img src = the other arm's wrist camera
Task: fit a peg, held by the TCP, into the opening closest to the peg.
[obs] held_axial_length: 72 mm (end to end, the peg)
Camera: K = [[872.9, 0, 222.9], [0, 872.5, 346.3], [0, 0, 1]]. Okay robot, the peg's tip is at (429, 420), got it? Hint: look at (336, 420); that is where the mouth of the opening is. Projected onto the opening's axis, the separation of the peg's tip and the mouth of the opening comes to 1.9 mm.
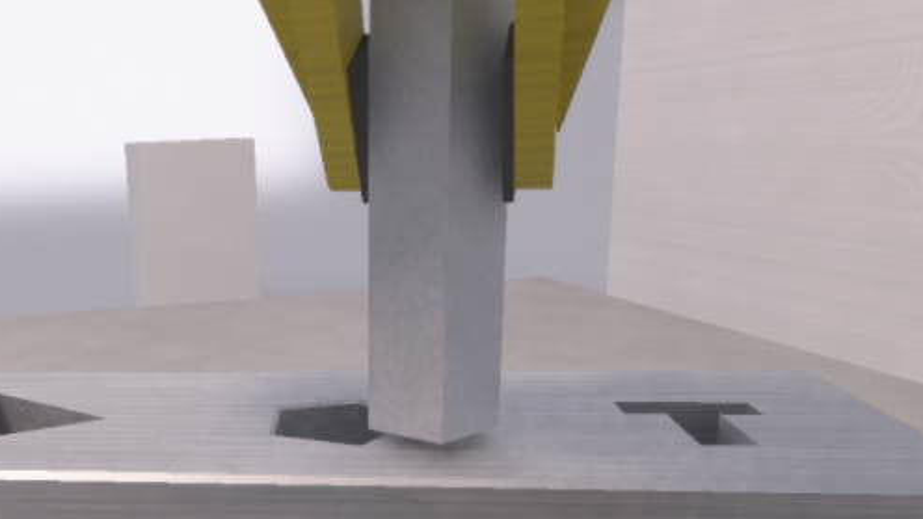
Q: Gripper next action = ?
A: Roll the peg 13° counterclockwise, as seen from its back end. Move the peg 14 mm left and 5 mm away from the camera. Then slide it straight in.
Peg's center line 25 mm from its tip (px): (432, 248)
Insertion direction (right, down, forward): [0.04, 0.97, 0.24]
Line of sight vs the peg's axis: 71°
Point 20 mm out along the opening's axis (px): (334, 291)
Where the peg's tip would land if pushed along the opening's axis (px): (429, 433)
